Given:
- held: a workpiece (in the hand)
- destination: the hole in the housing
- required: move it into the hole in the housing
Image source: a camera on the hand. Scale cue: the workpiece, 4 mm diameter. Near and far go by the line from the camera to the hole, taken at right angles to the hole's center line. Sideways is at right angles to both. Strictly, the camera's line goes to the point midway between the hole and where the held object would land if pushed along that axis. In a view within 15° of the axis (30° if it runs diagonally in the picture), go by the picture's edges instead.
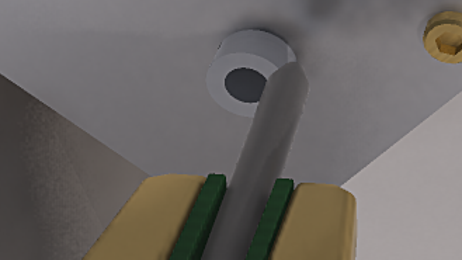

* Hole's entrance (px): [246, 85]
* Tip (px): [293, 70]
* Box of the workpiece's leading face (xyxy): [282, 61, 304, 78]
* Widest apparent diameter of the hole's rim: 46 px
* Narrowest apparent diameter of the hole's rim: 34 px
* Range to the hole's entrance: 12.8 cm
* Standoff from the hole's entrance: 1.1 mm
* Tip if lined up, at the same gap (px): [243, 92]
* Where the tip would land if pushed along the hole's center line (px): [296, 62]

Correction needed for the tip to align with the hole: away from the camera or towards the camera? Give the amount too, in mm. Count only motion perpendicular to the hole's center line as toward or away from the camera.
Away, 4.8 mm

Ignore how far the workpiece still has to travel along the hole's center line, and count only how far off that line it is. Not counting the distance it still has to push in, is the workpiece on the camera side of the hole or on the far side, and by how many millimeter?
On the camera side, 4.8 mm.

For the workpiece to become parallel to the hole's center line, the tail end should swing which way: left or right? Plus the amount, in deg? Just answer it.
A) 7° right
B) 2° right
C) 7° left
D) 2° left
D

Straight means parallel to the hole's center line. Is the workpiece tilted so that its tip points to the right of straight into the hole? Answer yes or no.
no

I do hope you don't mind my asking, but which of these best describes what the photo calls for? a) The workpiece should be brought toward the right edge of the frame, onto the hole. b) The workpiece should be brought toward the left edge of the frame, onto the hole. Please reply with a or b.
b
